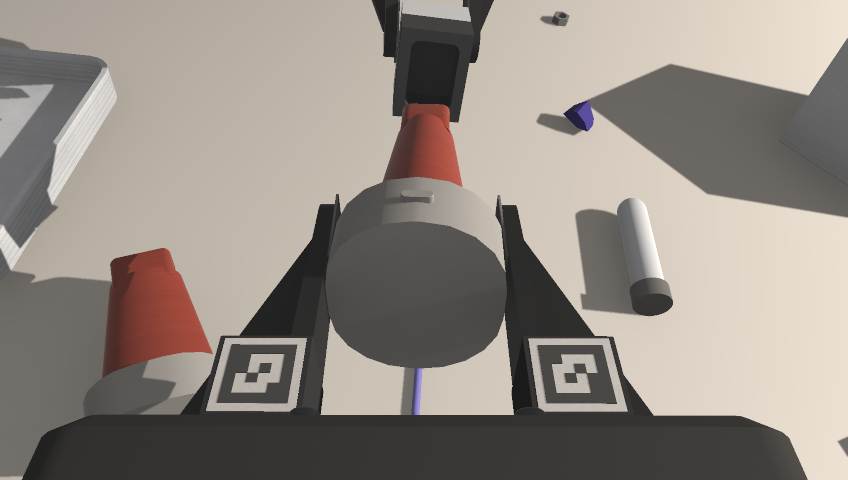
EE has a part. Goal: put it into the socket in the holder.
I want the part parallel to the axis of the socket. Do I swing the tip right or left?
left
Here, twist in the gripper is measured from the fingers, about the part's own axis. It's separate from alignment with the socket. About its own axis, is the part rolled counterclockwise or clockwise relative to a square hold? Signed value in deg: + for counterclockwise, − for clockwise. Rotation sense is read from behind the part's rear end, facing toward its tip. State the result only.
0
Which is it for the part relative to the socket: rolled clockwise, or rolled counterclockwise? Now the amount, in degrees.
counterclockwise, 7°
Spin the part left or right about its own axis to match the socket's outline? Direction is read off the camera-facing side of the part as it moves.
right
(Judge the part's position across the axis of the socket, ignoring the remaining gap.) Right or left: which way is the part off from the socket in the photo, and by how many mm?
Left, 2.5 mm
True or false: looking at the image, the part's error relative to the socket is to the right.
False
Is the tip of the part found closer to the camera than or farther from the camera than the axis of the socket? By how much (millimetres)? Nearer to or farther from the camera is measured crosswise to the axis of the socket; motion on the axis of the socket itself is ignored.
farther, 14.5 mm
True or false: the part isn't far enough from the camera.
False
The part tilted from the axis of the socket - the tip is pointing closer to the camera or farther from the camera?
closer
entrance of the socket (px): [431, 77]
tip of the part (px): [426, 133]
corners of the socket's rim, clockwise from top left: [412, 39], [460, 45], [449, 112], [404, 107]
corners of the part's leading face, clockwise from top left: [403, 103], [448, 104], [446, 161], [404, 160]
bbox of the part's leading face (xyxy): [403, 103, 448, 161]
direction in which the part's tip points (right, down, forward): [0.03, -0.65, 0.76]
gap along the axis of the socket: 7.0 mm
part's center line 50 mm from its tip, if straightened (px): [430, 238]
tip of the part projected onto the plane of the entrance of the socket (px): [425, 122]
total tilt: 3°
